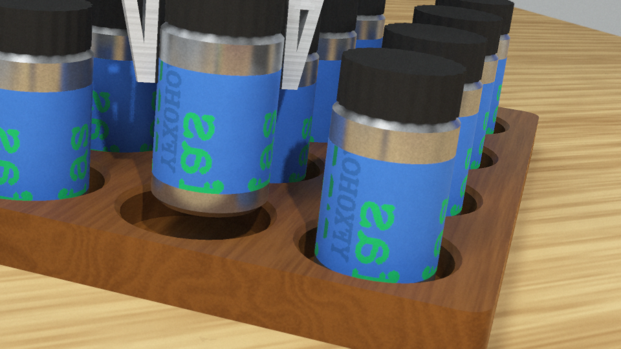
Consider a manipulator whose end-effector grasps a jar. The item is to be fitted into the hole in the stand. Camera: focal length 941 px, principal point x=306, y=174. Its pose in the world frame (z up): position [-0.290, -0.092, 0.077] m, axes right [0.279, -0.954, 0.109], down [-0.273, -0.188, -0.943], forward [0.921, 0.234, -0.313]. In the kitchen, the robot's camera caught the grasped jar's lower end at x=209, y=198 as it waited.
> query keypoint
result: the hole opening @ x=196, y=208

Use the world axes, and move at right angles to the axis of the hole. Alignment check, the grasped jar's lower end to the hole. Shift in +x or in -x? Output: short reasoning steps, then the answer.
Move right ≈ -3.4 mm, along [0.35, -0.94, 0.00]
Move away from the camera ≈ -2.4 mm, along [0.94, 0.35, 0.00]
x: -3.4 × 0.35 + -2.4 × 0.94 = -3.4 mm
=> -x
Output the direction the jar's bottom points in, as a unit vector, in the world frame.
[0.00, 0.00, -1.00]
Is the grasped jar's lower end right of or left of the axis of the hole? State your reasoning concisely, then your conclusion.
Bottom at x=209, y=198, hole at x=196, y=208
Gap along the axis ≈ 2.4 mm
Pushed straight in, it lands at x=208, y=206
Its miss has a component of 12.0 px right
Scale that way ≈ 3.54 px/mm
Offset = 12.0 / 3.54 = 3.4 mm
=> right
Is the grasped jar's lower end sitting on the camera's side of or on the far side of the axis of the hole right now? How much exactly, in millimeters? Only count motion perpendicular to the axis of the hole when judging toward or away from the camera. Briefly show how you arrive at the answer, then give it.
Bottom at x=209, y=198, hole at x=196, y=208
Gap along the axis ≈ 2.4 mm
Pushed straight in, it lands at x=208, y=206
Its miss has a component of 2.9 px away from the camera
Scale that way ≈ 1.25 px/mm
Offset = 2.9 / 1.25 = 2.3 mm
=> far side, 2.3 mm
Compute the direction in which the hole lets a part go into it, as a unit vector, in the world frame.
[0.00, 0.00, -1.00]
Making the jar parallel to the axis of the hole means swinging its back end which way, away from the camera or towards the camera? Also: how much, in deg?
0 deg
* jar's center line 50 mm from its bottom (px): x=223, y=24
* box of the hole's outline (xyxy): [120, 182, 271, 237]
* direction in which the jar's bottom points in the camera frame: [-0.11, 0.94, 0.31]
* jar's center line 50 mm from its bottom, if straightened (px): x=223, y=24
